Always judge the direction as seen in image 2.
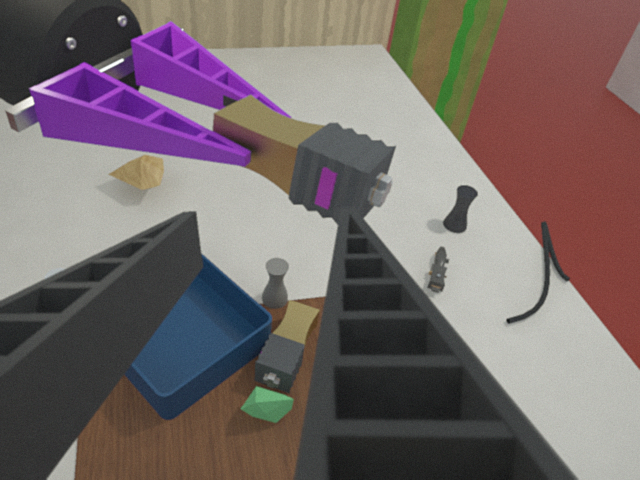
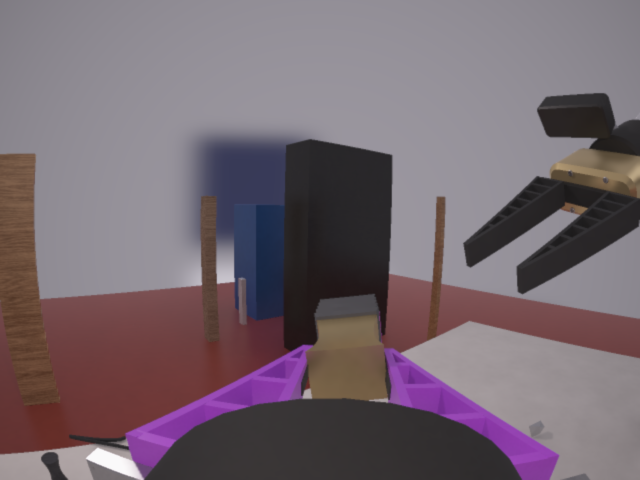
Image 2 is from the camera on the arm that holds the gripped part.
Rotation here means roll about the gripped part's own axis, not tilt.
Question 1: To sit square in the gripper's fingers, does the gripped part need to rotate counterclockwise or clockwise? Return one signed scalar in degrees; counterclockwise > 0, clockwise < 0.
-8.2
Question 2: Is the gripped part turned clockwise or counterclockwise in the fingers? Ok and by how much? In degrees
counterclockwise, 8.2°
